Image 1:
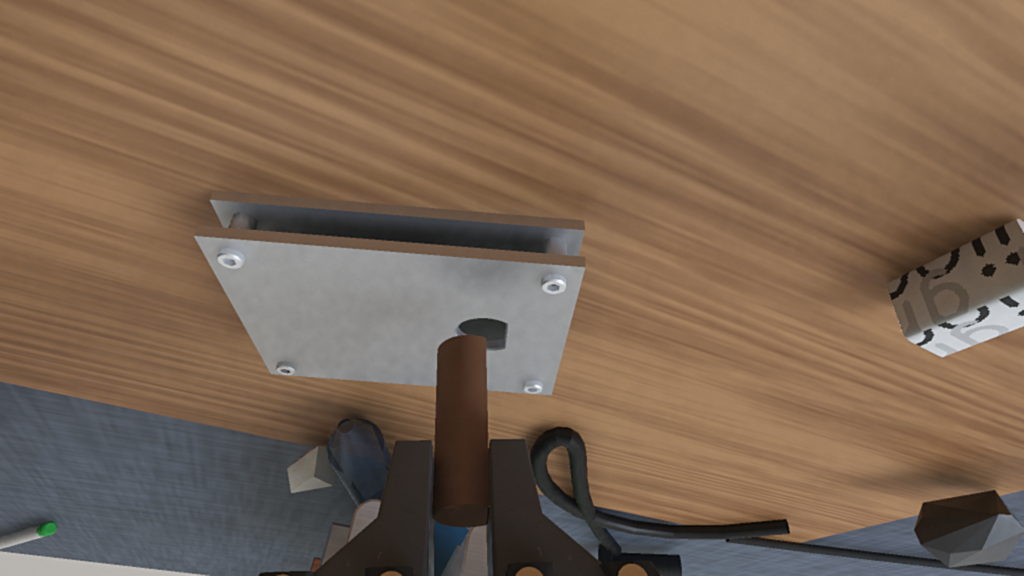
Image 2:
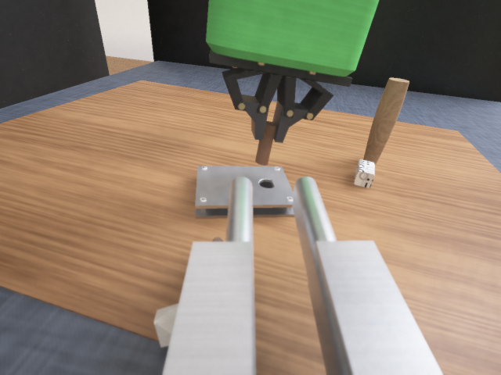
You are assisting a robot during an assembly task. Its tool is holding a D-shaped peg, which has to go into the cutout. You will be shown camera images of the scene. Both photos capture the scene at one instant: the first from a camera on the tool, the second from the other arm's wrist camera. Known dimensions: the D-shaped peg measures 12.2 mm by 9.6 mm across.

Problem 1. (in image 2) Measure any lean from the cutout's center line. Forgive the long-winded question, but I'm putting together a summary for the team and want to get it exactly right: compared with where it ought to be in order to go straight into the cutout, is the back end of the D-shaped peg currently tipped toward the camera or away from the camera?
Away

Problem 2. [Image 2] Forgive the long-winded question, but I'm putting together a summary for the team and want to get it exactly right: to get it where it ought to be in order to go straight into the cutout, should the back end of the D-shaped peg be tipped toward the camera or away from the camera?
Toward

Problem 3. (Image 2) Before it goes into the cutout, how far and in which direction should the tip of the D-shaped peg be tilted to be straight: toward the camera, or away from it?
3° away from the camera

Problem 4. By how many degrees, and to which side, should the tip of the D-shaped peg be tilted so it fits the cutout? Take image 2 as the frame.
5° to the right

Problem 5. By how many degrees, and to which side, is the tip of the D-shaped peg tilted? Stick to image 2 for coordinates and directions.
5° to the left

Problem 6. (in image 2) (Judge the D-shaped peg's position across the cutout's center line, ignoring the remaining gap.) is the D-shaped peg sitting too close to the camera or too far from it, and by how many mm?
too far from the camera, 13 mm

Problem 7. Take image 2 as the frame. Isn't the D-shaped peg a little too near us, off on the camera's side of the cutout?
No

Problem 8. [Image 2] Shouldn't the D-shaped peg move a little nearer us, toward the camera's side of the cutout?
Yes

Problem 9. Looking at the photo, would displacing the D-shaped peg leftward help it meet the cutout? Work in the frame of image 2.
No

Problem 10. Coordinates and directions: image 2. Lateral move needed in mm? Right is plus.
6 mm

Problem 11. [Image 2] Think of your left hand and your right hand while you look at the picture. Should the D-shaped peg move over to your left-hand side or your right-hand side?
It should move over to the right-hand side.
